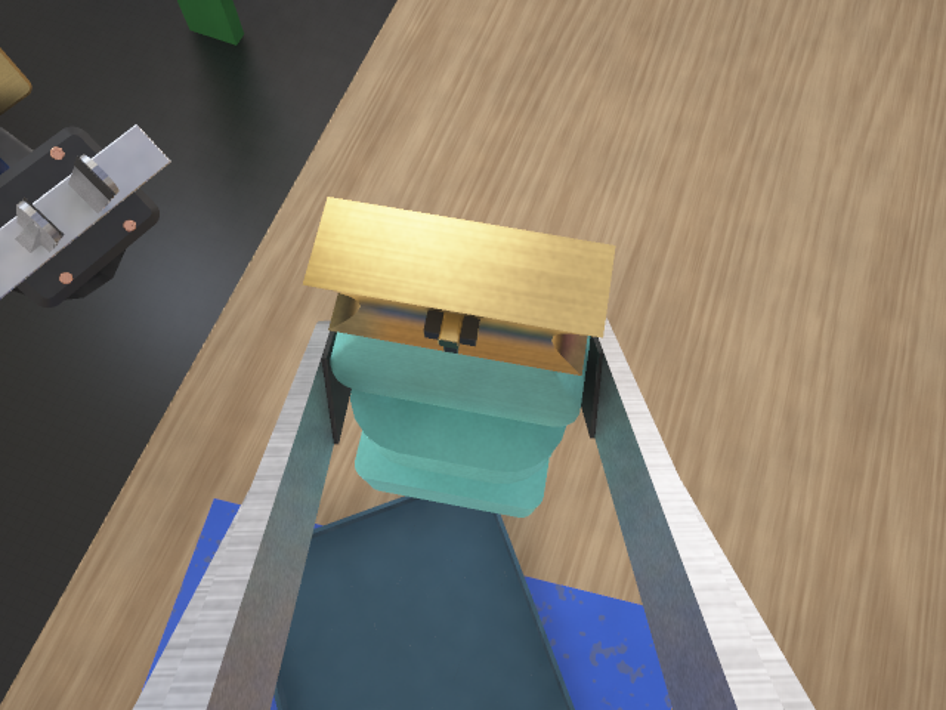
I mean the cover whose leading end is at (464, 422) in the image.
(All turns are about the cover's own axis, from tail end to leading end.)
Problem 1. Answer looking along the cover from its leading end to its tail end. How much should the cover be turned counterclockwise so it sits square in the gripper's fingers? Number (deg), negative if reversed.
-12
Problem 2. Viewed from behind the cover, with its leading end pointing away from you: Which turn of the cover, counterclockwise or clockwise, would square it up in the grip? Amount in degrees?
counterclockwise, 12°
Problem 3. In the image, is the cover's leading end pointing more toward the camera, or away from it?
away
